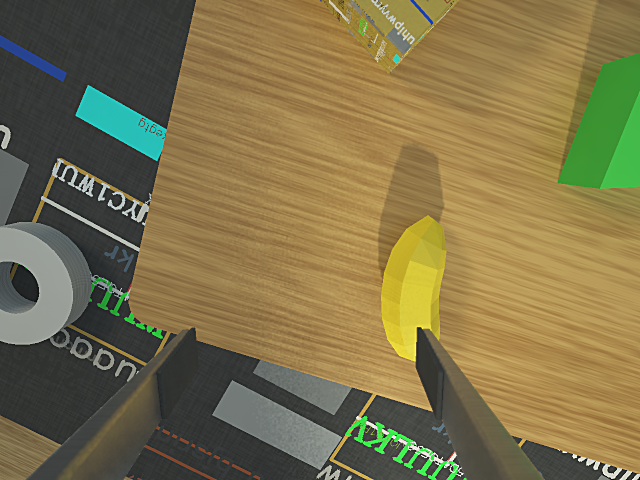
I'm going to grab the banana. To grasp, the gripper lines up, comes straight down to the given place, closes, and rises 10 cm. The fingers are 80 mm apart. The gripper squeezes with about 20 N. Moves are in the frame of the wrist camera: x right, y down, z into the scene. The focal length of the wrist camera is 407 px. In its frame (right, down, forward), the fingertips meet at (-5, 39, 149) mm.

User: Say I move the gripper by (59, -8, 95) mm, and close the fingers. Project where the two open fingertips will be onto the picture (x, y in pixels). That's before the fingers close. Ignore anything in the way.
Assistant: (342, 292) and (477, 291)

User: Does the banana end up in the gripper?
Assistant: Yes.
